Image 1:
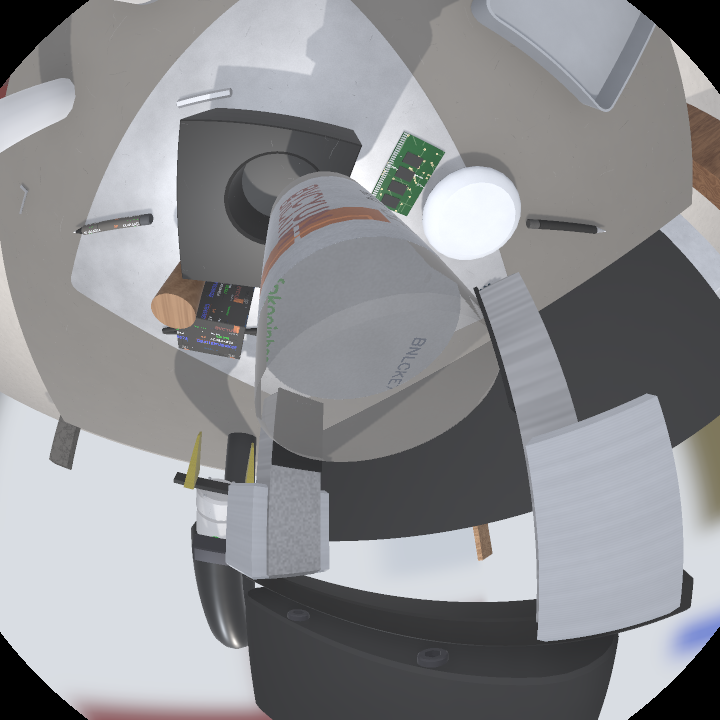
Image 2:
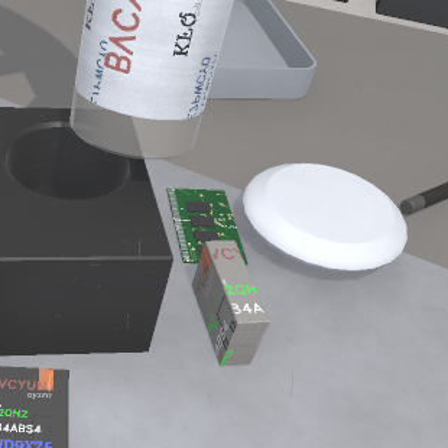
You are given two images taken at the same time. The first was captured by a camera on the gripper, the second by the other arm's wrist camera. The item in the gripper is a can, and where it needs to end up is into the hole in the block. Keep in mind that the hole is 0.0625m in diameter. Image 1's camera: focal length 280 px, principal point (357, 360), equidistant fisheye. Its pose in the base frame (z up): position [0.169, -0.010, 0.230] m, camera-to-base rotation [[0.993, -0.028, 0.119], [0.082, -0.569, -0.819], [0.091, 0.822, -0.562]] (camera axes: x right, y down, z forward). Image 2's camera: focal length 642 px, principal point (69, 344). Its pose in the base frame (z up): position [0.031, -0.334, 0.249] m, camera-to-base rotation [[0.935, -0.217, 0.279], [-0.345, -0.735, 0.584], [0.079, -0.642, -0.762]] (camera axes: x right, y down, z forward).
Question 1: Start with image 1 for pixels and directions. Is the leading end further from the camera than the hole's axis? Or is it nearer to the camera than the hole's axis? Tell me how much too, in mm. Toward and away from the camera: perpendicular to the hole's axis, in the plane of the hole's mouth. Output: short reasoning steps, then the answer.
Image 1: leading end at (322, 221), hole at (276, 202)
Image 2: leading end at (131, 134), hole at (68, 158)
Let g be the gap along the axis, d the offset away from image 1's camera, and s the offset to the right in image 1
s ≈ 29.7 mm
In image 1 it looks 2.1 mm out along the axis: 0.41 g + 0.89 d - 0.18 s = 2.1
In image 2 it looks 13.9 mm out along the axis: 0.83 g - 0.54 d + 0.11 s = 13.9
Solving: g = 14.0 mm, d = 1.9 mm
=> 1.9 mm further
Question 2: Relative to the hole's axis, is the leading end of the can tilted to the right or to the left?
left
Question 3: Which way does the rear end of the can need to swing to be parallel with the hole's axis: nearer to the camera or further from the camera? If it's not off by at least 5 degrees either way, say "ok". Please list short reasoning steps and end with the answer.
Leading end at (322, 221)
50 mm back along its center line: (336, 256)
If it were straight, that would be at (322, 271)
The difference has a component of 15.3 px nearer to the camera
At about 1.85 px/mm, that's 15.3 / 1.85 = 8.3 mm
Its rear end leans asin(8.3 / 50) = 10° that way, so its leading end points further from the camera
=> further
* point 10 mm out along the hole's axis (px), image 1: (273, 208)
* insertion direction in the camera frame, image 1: [-0.09, -0.82, 0.56]
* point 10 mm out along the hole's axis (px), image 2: (70, 140)
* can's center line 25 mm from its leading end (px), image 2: (142, 81)
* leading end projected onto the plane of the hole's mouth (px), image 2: (127, 159)
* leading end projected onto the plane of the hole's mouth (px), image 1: (322, 211)
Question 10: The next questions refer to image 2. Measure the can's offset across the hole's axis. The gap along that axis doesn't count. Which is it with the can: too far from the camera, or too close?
Too far from the camera, 5.7 mm.
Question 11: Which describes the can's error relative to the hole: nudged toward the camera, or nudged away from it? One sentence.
It's nudged away from the camera.
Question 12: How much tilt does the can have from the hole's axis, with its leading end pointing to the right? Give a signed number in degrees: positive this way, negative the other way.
-3
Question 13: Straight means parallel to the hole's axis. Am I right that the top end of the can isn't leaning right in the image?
No
